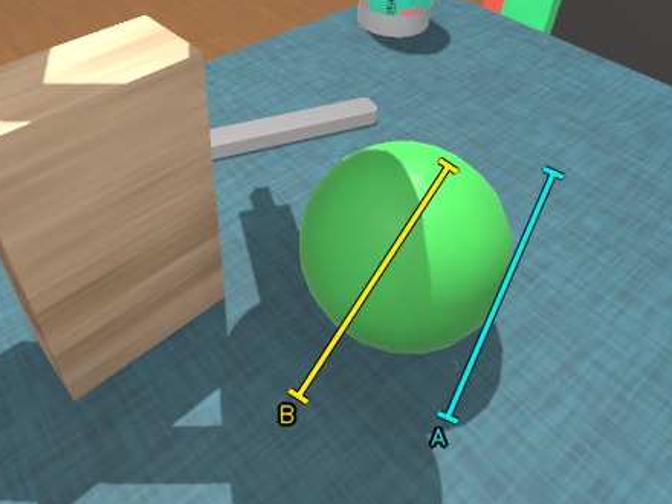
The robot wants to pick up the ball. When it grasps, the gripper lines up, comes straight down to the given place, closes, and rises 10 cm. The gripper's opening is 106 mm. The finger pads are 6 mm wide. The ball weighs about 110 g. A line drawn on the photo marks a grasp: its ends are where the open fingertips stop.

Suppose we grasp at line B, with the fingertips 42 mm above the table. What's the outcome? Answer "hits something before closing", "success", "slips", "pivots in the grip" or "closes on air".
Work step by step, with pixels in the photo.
Open fingertips: (298, 396) and (448, 166)
Way in: clear.
The fingers overlap it by 27 mm from their tips.
Width at the pads: 67 mm
Once gripped, the pads press on it about 10° from head-on.
Weight: about 110 g
Center of mass: (401, 244), 1 mm horizontally from the middle of where it's gripped
The pads can hold that.
Answer: success
